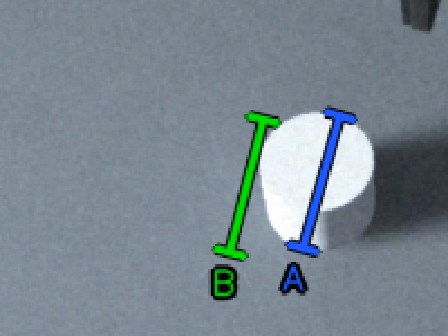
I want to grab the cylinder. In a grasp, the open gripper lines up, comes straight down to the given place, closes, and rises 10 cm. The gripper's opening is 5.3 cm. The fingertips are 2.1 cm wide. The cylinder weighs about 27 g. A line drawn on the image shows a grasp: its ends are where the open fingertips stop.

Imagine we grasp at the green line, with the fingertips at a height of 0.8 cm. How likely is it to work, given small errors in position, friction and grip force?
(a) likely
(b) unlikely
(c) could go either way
b
